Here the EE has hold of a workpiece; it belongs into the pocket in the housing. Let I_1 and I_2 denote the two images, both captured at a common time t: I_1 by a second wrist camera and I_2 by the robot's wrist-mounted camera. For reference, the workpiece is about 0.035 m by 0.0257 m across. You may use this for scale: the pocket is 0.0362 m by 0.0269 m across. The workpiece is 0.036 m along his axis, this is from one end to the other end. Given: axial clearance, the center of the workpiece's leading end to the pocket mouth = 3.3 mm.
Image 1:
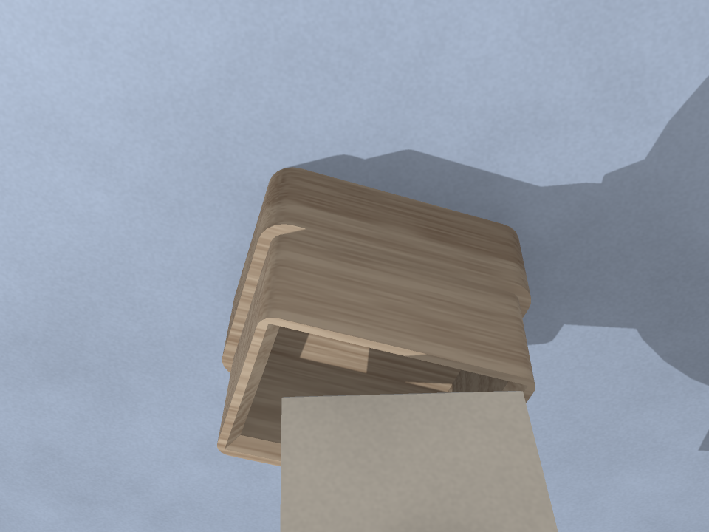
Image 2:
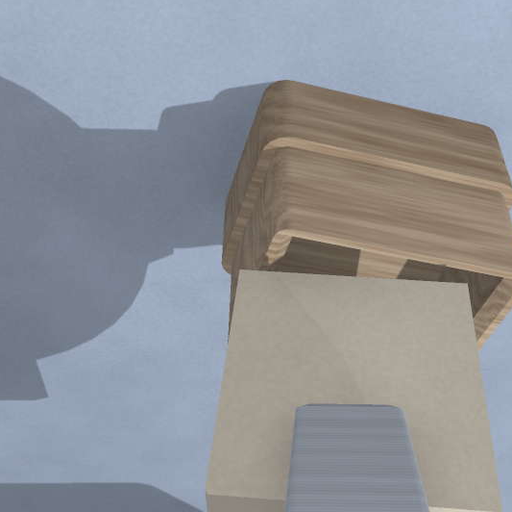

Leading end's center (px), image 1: (397, 442)
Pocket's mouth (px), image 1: (368, 419)
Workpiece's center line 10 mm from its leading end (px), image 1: (403, 500)
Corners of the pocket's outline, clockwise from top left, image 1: (278, 336), (510, 391), (444, 488), (238, 444)
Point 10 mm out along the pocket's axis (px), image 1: (368, 472)
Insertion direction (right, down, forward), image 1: [0.03, -0.65, 0.76]
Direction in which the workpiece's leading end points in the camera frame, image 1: [-0.05, -0.70, 0.71]
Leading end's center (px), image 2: (347, 329)
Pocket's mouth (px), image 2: (372, 316)
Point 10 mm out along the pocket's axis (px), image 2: (378, 368)
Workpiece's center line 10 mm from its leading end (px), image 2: (347, 380)
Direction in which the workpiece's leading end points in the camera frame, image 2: [0.08, -0.60, 0.79]
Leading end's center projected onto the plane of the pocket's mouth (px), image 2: (346, 312)
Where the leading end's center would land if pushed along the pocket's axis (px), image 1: (396, 425)
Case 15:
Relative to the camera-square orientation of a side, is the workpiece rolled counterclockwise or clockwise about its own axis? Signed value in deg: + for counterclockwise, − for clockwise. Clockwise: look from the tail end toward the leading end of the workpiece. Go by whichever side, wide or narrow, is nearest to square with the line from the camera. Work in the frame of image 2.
-3
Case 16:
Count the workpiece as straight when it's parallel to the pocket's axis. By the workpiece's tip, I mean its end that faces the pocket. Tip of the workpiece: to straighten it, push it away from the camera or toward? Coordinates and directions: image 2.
Toward
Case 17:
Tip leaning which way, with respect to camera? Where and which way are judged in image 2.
Away from the camera.
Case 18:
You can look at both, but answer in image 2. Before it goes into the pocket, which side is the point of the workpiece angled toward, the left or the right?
It's angled toward the right.
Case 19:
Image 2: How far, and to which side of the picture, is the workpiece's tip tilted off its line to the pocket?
4° to the right
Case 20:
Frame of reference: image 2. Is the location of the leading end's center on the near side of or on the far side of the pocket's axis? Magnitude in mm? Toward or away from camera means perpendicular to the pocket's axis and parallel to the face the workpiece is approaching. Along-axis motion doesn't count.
Near side, 1.8 mm
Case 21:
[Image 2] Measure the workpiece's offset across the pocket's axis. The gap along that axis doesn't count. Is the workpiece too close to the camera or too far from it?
Too close
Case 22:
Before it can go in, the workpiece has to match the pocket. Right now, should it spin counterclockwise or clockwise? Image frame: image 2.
clockwise
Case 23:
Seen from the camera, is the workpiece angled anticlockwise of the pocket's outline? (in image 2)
Yes
